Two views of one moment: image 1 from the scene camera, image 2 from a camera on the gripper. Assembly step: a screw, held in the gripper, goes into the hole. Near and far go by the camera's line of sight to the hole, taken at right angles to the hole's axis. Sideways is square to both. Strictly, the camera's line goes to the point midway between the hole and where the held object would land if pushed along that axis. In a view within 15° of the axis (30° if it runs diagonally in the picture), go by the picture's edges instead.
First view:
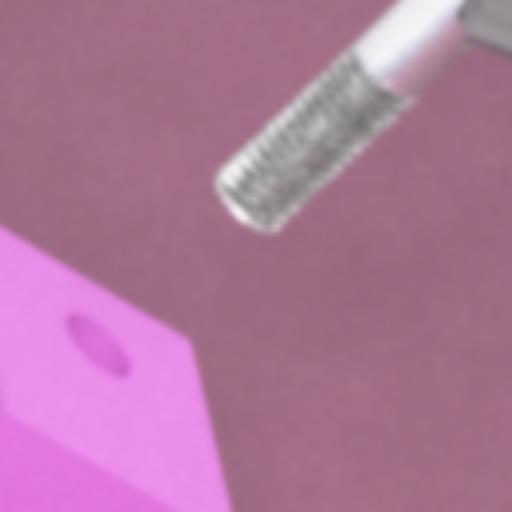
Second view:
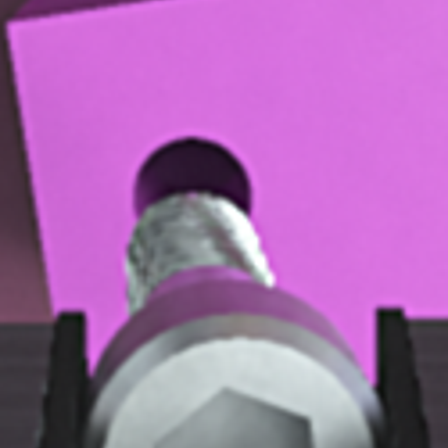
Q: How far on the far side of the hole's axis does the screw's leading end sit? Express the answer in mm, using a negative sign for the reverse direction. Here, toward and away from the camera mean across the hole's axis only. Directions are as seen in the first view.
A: 0.0

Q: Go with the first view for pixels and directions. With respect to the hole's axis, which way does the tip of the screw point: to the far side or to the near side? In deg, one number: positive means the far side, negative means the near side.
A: 2.8

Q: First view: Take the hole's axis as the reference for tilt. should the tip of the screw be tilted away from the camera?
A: no

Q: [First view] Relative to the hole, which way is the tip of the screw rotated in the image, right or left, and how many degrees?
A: Left, 2.0 degrees

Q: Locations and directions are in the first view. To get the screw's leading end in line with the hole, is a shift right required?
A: no

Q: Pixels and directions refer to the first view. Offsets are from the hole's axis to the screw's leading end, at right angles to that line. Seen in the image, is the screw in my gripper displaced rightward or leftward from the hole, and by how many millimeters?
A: Rightward, 0.8 mm
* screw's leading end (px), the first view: x=245, y=203
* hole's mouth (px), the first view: x=98, y=345
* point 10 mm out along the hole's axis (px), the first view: x=141, y=300
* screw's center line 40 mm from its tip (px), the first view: x=435, y=24
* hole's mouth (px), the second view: x=192, y=196
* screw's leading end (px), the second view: x=191, y=258
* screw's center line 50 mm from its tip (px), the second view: x=226, y=417
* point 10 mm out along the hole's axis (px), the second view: x=191, y=216
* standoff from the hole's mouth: 32.4 mm
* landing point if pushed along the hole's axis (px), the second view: x=195, y=189
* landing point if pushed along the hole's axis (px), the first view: x=102, y=349
